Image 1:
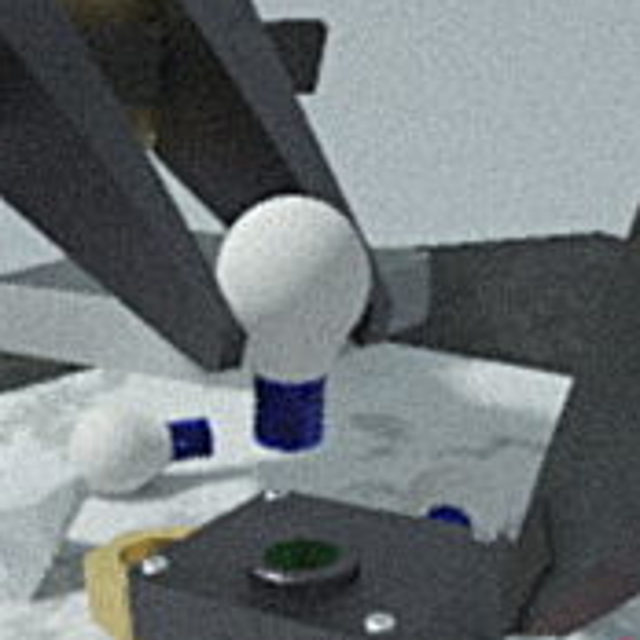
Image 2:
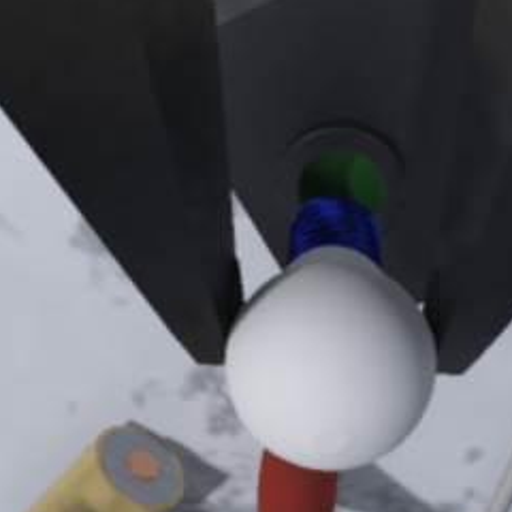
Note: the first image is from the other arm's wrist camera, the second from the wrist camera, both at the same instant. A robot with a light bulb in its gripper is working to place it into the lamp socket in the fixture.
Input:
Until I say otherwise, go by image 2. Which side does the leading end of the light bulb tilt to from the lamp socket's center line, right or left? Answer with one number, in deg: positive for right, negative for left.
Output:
-1
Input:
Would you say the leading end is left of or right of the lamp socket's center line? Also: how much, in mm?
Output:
left, 0.8 mm
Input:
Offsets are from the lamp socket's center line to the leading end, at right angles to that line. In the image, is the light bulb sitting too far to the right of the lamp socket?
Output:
No
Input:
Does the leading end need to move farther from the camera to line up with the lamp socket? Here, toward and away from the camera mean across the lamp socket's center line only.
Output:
yes
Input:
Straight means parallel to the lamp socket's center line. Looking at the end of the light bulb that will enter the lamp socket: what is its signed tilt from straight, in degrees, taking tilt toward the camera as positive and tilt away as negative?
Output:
6°
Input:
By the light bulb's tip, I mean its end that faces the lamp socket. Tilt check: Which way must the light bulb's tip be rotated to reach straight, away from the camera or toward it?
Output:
The tip must be rotated 6° away from the camera.
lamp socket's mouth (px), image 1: [302, 554]
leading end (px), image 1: [287, 439]
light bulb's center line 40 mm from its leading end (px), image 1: [295, 221]
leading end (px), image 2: [334, 232]
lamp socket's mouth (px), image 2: [341, 191]
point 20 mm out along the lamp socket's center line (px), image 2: [339, 245]
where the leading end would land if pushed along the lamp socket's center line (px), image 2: [337, 171]
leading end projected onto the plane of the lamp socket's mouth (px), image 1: [290, 549]
